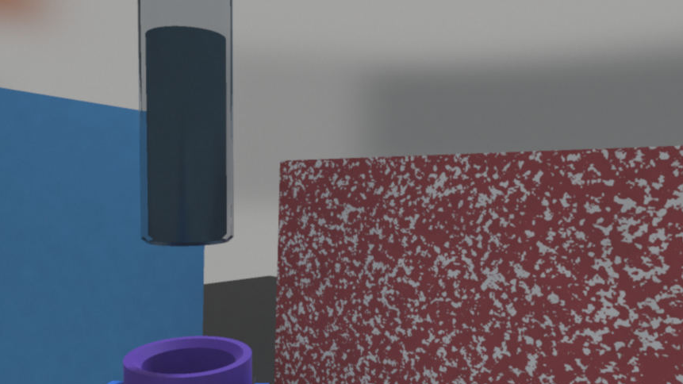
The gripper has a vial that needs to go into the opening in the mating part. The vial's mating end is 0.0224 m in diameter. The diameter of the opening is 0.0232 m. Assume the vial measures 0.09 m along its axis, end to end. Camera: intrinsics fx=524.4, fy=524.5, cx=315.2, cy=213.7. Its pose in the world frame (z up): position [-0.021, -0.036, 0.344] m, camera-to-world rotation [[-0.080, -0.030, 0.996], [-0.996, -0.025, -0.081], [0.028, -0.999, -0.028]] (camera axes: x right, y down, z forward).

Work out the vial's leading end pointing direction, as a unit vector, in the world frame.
[0.03, -0.02, -1.00]

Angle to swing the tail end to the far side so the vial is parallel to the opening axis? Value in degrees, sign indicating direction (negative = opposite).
0

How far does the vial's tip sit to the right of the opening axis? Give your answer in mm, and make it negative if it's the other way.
0.0

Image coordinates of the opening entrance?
x=189, y=354

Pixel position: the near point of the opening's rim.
x=189, y=370

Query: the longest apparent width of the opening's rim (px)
94 px

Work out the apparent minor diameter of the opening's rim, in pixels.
30 px

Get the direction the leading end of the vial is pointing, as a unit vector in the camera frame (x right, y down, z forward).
[-0.01, 1.00, 0.06]

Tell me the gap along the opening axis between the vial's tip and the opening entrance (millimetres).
28.8 mm

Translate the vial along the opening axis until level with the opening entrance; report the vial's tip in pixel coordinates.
x=189, y=354

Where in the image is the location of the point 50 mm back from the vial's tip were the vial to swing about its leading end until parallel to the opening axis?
x=186, y=36
